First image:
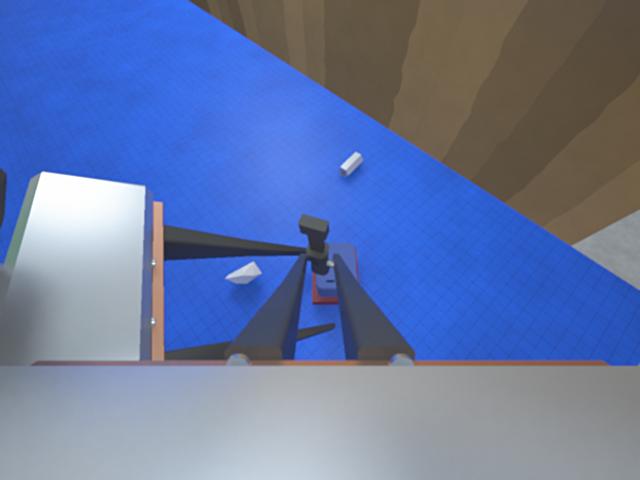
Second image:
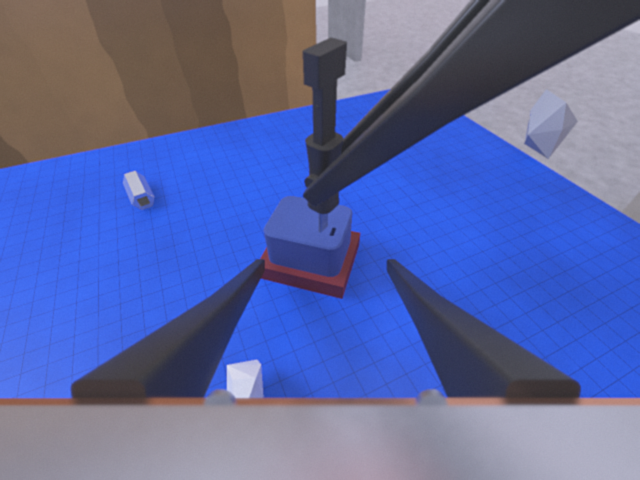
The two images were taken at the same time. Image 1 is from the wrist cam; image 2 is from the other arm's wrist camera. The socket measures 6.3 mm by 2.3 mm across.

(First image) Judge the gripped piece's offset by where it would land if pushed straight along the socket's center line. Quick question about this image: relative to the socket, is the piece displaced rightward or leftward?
It's displaced leftward.
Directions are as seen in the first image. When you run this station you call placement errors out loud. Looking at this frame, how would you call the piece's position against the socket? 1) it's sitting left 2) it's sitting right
1
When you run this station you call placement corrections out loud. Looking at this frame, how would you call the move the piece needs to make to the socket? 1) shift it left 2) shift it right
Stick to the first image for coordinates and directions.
2
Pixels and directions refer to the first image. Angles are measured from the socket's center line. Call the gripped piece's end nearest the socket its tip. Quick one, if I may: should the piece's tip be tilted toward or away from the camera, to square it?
Toward
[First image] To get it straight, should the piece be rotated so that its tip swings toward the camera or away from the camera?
Toward the camera
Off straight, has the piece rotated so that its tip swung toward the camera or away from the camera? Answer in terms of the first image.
Away from the camera
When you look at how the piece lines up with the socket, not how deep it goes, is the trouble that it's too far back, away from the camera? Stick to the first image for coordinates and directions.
Yes
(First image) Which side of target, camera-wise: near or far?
Far.
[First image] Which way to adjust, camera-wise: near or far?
Near.
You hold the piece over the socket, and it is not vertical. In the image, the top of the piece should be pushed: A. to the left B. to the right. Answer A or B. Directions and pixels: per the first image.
B
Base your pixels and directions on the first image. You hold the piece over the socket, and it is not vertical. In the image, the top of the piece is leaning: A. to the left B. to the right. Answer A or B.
A
